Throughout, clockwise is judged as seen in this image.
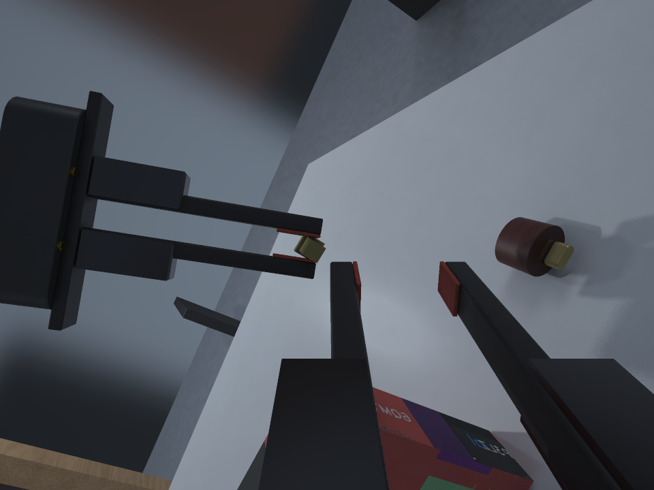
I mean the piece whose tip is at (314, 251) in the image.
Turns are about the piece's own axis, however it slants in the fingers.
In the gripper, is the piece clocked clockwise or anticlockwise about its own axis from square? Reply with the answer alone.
Clockwise
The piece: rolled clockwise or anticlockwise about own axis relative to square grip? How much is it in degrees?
22 degrees clockwise
